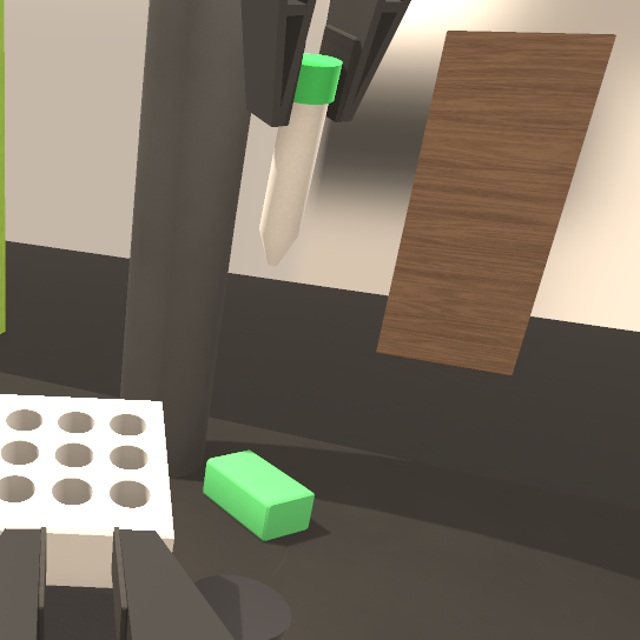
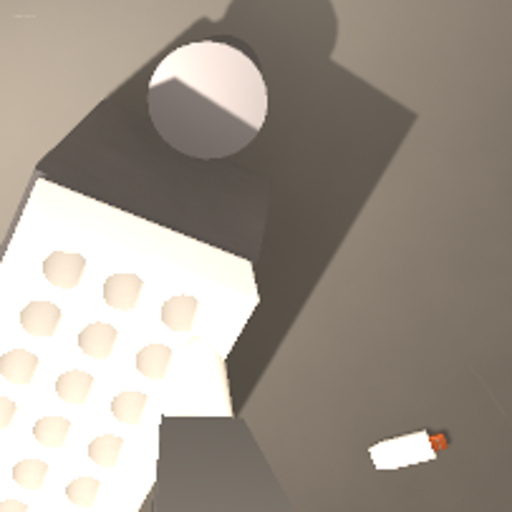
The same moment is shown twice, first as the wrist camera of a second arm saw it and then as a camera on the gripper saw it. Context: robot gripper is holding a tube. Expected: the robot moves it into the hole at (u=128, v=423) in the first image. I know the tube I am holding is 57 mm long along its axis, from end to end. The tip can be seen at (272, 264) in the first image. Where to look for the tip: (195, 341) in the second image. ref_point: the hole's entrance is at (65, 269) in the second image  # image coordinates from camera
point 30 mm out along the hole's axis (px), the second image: (57, 320)
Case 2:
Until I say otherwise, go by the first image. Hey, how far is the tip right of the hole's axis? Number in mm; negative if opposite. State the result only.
40.9
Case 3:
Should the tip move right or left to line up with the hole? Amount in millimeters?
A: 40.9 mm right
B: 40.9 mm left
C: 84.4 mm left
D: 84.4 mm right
B
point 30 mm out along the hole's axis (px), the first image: (133, 358)
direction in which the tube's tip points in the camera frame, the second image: [0.00, -0.41, 0.91]
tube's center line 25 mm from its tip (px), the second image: (202, 410)
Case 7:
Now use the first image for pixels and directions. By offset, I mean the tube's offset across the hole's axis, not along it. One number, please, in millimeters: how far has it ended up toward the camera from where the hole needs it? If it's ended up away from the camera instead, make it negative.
+16.4 mm
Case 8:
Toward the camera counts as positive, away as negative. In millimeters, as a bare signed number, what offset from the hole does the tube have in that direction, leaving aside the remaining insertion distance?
16.4
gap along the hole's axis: 79.9 mm
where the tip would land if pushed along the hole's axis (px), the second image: (180, 195)
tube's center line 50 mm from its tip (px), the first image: (308, 89)
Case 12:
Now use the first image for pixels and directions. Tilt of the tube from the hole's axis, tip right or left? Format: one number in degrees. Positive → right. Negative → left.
-0.2
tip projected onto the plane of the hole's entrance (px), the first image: (232, 464)
